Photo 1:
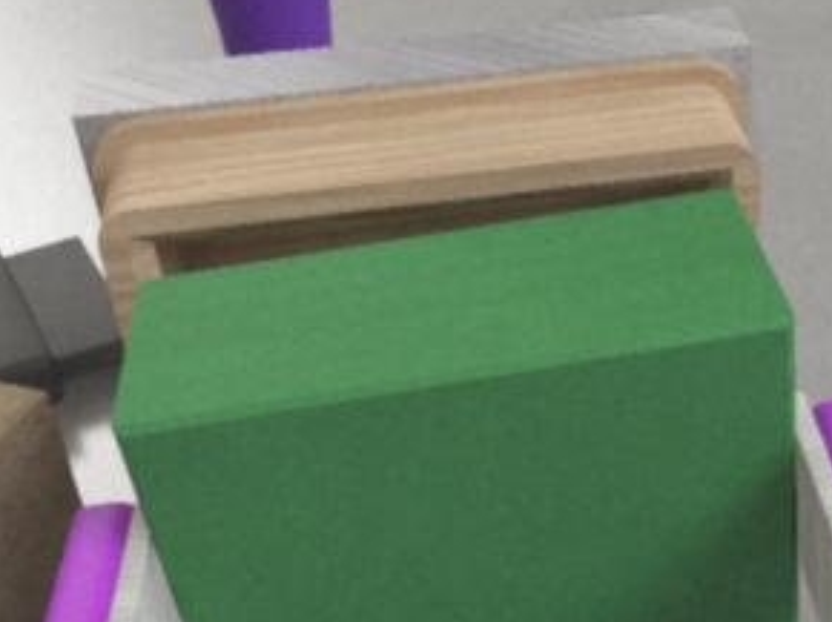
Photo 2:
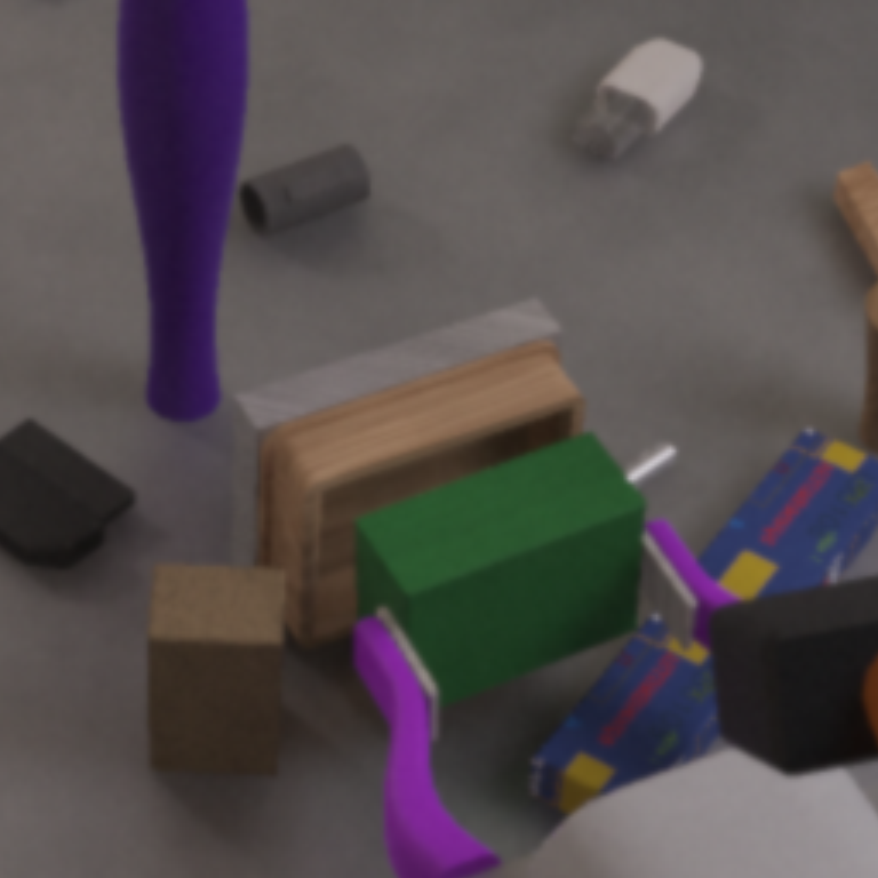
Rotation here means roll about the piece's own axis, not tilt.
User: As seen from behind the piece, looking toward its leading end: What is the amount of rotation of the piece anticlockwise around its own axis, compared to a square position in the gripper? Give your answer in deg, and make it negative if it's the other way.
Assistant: 0
